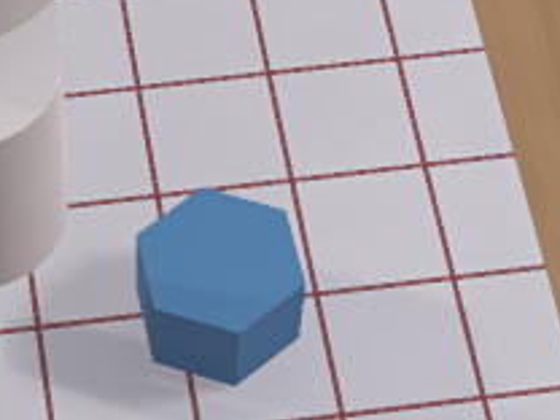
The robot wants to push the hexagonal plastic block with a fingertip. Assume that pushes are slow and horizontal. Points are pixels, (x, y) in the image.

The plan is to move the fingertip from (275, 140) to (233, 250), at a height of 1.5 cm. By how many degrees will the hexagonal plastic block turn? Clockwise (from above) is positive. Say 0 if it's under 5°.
0
